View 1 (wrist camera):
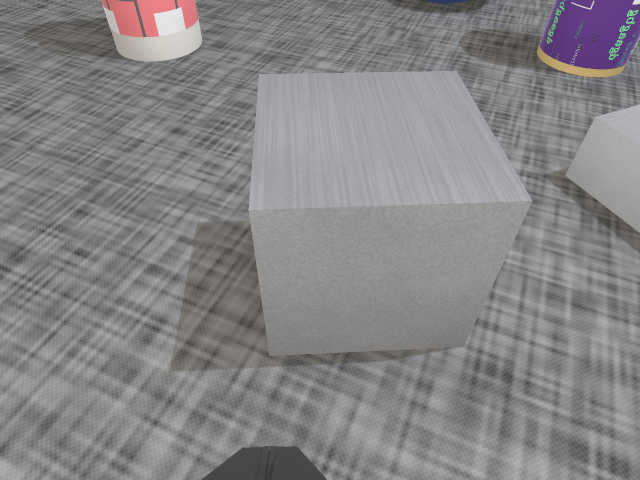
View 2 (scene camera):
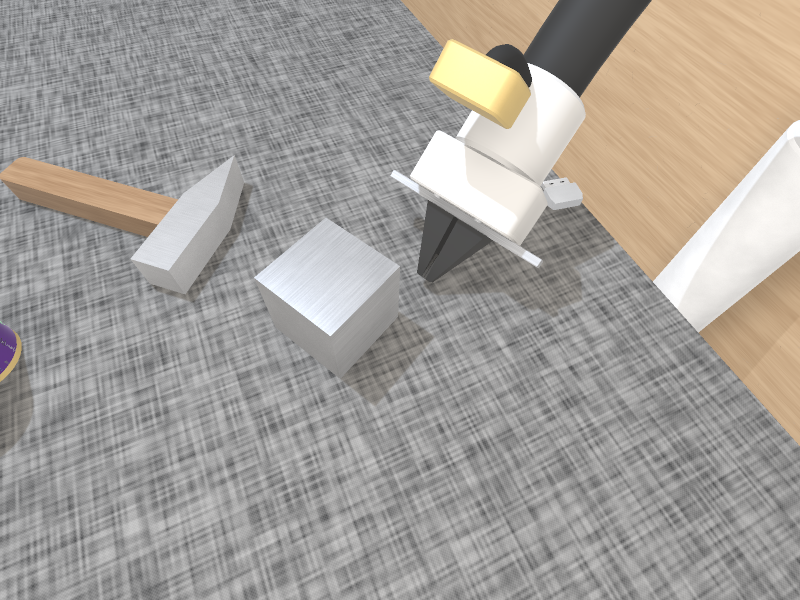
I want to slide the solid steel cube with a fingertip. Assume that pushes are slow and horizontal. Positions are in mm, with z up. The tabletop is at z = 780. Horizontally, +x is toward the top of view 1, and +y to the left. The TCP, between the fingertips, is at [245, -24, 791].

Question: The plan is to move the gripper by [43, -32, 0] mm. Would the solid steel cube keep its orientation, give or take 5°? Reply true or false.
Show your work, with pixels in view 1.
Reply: The push goes from [270, 453] to [382, 307].
In view 1, it goes mostly up.
The center of mass is at [363, 213]. Projected to the push's height, it's at [358, 255].
The push's line passes right of the center of mass.
Pushing up, right of the center of mass, turns it counterclockwise.
Answer: false
